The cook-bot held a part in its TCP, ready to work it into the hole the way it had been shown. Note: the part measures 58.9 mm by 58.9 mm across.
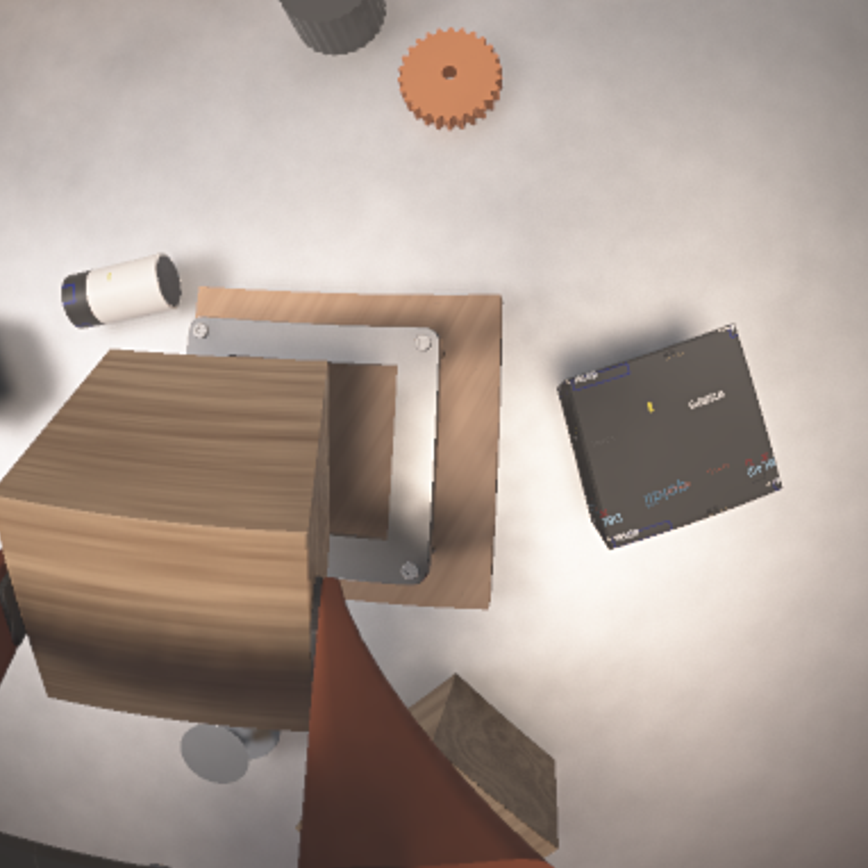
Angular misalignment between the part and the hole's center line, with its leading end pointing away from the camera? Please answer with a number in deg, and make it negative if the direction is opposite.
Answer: +9
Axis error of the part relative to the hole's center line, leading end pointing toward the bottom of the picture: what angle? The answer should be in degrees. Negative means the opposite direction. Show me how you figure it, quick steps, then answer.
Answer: Leading end at [222, 449]
50 mm back along its center line: [183, 558]
If it were straight, that would be at [133, 450]
The difference has a component of 110.4 px toward the bottom of the picture
At about 4.37 px/mm, that's 110.4 / 4.37 = 25.3 mm
Its rear end leans asin(25.3 / 50) = 30° that way, so its leading end points toward the top of the picture
=> -30
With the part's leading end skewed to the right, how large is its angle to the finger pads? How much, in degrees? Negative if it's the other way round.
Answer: 0
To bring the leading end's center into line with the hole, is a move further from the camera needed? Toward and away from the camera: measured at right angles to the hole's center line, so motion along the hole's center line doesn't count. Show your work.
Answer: Leading end at [222, 449], hole at [303, 446]
Gap along the axis ≈ 47.6 mm
Pushed straight in, it lands at [277, 446]
Its miss has a component of 26.6 px further from the camera
Scale that way ≈ 2.86 px/mm
Offset = 26.6 / 2.86 = 9.3 mm
=> no
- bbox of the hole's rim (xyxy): [214, 354, 397, 540]
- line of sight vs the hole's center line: 17°
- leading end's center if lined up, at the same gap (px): [253, 449]
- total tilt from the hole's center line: 31°
